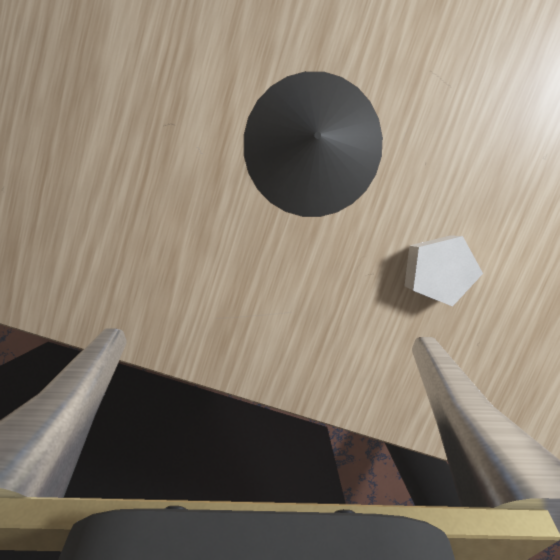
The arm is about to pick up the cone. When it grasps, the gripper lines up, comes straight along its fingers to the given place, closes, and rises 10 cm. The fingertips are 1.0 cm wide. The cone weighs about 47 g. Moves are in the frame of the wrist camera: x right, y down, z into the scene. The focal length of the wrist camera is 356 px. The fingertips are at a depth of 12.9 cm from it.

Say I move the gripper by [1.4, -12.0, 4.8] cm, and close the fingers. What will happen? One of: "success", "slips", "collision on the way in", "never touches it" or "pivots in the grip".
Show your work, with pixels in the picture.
Open fingertips: [195, 81] and [405, 87]
Their height above the table: 3.4 cm
Way in: clear.
Between the pads: nothing. They close 1.4 cm to the side of it.
Answer: never touches it

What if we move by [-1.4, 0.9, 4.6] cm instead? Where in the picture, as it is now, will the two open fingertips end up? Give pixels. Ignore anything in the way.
[137, 340] and [351, 346]
